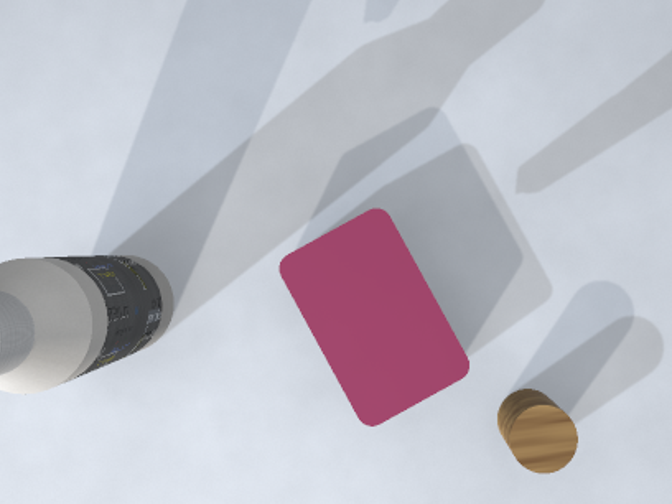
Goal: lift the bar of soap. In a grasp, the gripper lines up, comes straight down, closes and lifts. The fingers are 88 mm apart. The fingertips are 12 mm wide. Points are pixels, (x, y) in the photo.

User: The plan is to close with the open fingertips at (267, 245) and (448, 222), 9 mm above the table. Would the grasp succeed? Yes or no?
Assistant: No
